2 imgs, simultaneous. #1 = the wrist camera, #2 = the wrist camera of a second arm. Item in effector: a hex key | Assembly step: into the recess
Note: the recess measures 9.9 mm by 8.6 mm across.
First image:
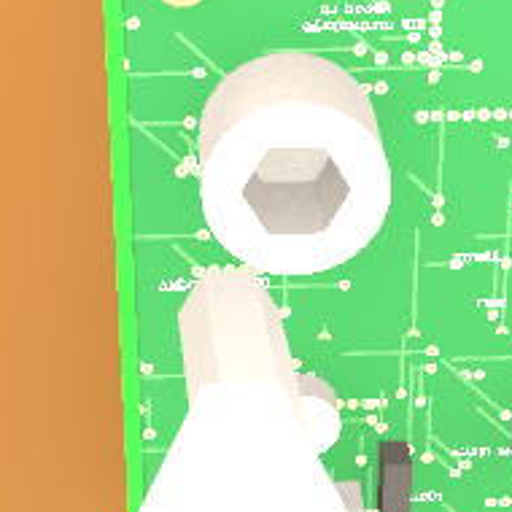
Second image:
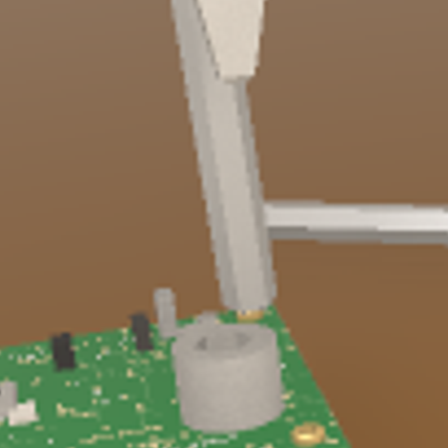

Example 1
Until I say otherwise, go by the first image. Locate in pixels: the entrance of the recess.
[296, 191]
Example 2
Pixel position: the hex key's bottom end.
[227, 309]
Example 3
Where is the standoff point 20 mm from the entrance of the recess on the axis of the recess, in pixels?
[312, 301]
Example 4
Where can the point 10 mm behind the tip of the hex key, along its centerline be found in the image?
[236, 357]
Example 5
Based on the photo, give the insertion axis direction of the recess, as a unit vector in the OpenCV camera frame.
[-0.04, -0.47, 0.88]
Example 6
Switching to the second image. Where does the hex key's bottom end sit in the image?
[250, 303]
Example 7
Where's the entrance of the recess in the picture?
[223, 341]
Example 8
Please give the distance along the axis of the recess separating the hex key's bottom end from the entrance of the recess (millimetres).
2 mm
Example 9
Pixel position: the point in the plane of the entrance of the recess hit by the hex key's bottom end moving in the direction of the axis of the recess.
[252, 314]
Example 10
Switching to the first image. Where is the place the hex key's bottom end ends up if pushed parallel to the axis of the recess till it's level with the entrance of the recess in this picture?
[227, 299]
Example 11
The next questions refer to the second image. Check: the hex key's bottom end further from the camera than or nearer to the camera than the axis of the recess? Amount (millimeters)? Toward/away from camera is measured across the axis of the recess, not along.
further, 11 mm
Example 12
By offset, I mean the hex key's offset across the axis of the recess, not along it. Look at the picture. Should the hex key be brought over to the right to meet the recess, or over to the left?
left
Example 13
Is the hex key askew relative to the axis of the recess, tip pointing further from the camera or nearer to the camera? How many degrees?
further, 6 deg
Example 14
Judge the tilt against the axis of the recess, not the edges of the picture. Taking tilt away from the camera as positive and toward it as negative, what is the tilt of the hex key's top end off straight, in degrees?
-6°
